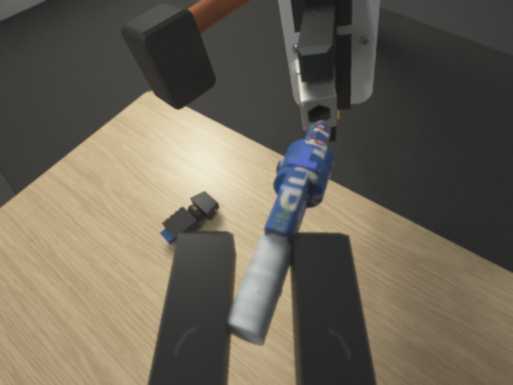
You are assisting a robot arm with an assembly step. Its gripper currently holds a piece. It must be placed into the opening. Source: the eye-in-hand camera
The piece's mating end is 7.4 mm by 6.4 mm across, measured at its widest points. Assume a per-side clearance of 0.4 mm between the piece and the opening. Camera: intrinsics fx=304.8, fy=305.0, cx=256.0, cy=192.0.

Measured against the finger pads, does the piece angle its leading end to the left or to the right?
right

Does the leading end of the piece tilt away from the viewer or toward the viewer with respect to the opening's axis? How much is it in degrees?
6° away

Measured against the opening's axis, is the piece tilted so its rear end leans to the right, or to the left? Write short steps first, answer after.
Leading end at (321, 126)
50 mm back along its center line: (270, 264)
If it were straight, that would be at (346, 279)
The difference has a component of 72.2 px to the left
At about 4.48 px/mm, that's 72.2 / 4.48 = 16.1 mm
Its rear end leans asin(16.1 / 50) = 19° that way, so its leading end points to the right
Answer: left

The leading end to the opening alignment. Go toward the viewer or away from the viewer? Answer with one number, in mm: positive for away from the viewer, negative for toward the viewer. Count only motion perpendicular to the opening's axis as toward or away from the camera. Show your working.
Leading end at (321, 126), opening at (319, 114)
Gap along the axis ≈ 8.9 mm
Pushed straight in, it lands at (319, 108)
Its miss has a component of 6.3 px toward the viewer
Scale that way ≈ 2.32 px/mm
Offset = 6.3 / 2.32 = 2.7 mm
Answer: 2.7

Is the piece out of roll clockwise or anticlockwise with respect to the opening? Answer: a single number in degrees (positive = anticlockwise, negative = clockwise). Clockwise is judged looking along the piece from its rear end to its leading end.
-9

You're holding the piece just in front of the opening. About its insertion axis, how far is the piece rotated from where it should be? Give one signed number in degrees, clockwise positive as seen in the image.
+9°

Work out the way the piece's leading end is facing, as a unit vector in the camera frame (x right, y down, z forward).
[0.35, -0.75, 0.56]

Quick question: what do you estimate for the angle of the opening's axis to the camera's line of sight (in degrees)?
40

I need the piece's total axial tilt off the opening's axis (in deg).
20
